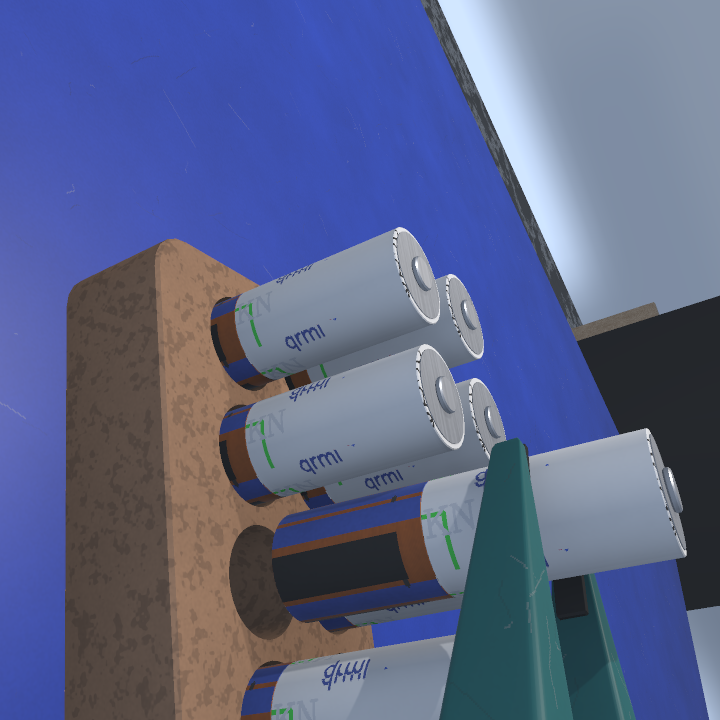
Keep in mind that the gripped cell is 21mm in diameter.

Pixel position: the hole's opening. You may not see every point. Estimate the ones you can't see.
[264, 580]
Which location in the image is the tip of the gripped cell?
[300, 567]
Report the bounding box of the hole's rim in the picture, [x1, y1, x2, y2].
[229, 525, 296, 639]
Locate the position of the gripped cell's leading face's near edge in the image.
[271, 573]
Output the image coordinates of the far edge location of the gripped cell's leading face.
[325, 561]
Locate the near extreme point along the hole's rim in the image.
[230, 588]
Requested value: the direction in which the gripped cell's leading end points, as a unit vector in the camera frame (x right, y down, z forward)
[-0.88, 0.28, 0.38]
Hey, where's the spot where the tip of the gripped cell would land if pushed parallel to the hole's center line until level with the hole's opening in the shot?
[262, 575]
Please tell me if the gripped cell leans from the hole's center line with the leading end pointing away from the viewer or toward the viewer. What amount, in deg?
1.9° toward
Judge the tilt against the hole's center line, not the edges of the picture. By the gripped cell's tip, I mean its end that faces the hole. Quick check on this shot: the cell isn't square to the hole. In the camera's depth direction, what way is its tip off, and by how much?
Toward the camera, 1.9°
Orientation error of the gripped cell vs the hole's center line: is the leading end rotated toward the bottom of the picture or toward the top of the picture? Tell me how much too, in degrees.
0.9° up
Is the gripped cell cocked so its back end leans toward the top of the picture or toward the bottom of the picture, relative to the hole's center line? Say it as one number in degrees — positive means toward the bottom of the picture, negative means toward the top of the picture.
0.9
